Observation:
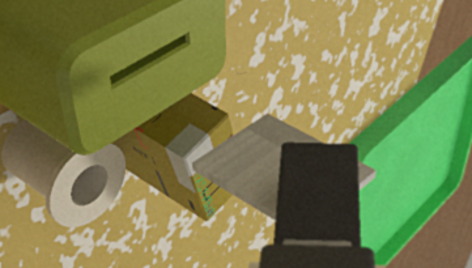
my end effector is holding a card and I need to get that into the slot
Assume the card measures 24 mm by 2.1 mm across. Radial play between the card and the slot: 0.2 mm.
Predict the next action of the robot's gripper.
Tilt the card's rear end 5° farther from the camera, pivoting on its leading end. Move the card 7.2 mm up in the image and 3.0 mm closer to the camera. Then guide it straight in.
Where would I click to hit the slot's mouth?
(151, 59)
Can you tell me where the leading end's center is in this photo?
(230, 140)
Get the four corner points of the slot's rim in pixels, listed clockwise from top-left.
(111, 77), (187, 34), (188, 43), (113, 86)
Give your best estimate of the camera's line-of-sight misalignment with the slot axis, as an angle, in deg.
51°
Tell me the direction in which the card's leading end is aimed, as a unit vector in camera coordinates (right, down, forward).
[-0.76, -0.44, 0.48]
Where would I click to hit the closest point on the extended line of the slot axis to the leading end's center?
(240, 108)
